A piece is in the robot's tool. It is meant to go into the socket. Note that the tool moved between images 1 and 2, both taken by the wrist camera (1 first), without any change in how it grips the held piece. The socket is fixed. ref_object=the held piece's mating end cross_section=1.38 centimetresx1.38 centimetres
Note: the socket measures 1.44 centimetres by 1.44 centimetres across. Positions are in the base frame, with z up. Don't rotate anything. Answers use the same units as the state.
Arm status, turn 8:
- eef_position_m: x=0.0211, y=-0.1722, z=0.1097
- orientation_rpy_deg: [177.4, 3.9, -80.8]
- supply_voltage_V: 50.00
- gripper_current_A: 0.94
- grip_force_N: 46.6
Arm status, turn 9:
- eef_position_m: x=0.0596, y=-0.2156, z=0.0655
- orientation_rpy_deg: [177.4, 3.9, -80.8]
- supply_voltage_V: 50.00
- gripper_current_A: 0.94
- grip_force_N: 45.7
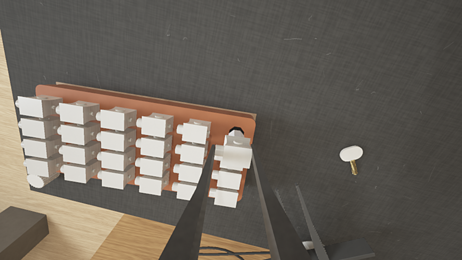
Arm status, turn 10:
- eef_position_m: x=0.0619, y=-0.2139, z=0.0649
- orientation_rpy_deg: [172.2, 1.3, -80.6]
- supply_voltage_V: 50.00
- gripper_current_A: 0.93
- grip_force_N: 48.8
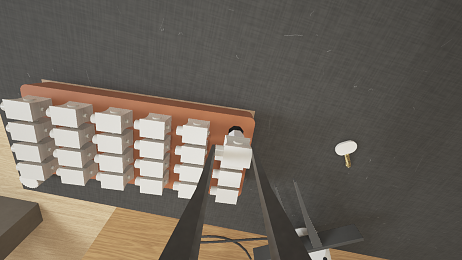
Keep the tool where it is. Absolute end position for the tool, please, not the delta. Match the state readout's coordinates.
x=0.0619, y=-0.2139, z=0.0649
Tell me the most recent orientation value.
[172.2, 1.3, -80.6]
